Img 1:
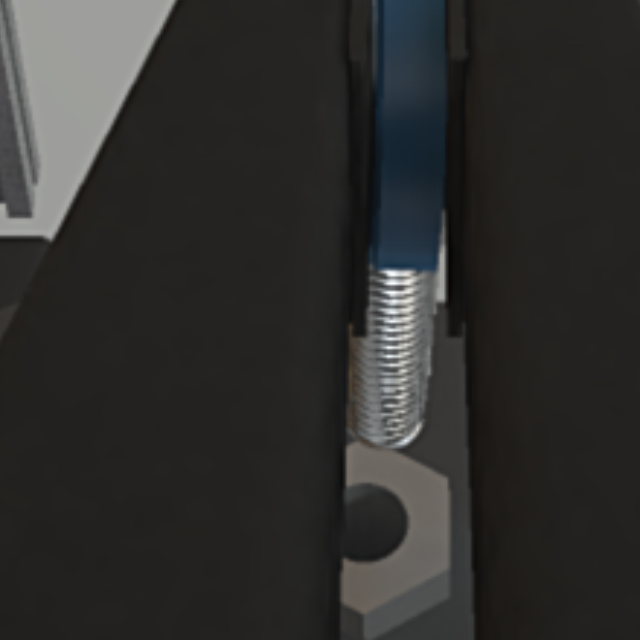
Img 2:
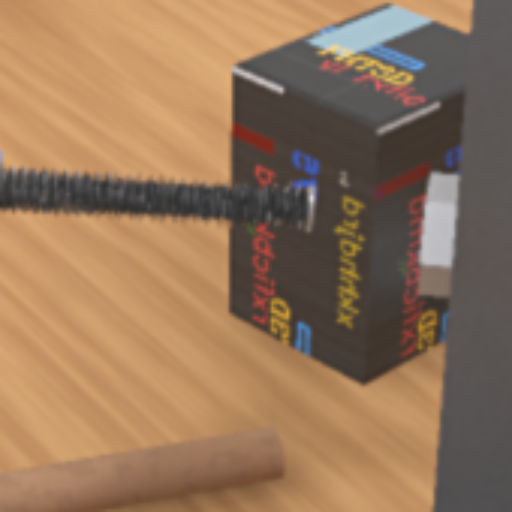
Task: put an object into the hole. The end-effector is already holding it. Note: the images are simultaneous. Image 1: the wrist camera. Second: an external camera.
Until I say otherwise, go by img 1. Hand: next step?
Swing the object's tail end 7° further from the camera, pivoting on its tip. Shift the object 1.3 mm to the left and 0.8 mm nearer to the camera. Then push it straight in.
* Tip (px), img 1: (383, 413)
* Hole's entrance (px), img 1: (365, 522)
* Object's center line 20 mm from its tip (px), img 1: (393, 254)
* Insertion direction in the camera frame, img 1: [0.00, 0.72, 0.69]
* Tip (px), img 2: (313, 208)
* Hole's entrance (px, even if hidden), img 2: (425, 233)
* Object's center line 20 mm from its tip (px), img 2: (116, 196)
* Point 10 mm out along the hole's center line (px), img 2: (326, 224)
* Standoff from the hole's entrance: 11.5 mm
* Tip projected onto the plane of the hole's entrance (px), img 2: (426, 219)
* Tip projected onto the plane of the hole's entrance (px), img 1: (384, 511)
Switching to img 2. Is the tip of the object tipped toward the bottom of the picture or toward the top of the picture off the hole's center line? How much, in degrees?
2° up
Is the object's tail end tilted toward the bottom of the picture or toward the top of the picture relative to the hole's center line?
Down
